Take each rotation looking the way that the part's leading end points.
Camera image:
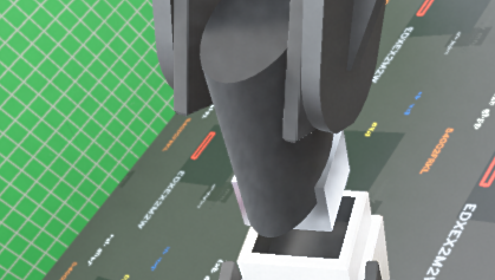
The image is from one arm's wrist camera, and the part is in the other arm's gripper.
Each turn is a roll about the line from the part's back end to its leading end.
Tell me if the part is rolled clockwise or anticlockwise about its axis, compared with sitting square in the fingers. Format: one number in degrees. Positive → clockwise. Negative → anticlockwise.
-11
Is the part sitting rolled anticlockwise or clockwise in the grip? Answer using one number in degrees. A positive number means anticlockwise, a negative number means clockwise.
+11
